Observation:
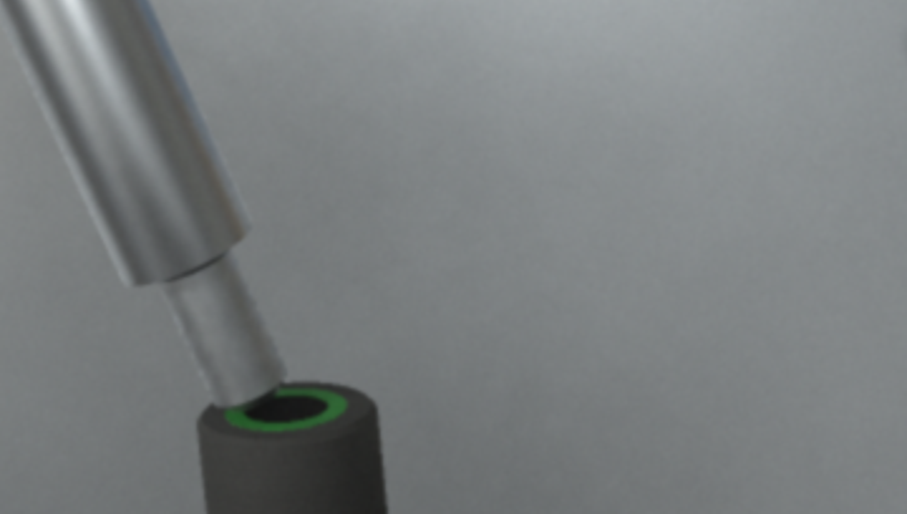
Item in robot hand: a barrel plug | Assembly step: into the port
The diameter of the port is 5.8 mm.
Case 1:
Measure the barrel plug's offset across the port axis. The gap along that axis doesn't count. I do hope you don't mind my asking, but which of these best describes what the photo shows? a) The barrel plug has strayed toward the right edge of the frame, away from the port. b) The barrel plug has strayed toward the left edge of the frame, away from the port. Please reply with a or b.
b
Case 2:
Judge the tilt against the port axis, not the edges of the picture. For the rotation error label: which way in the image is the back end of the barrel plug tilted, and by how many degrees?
Left, 18°
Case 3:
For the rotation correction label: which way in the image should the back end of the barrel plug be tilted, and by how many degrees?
Right, 18°
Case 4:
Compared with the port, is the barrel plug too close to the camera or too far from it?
Too far
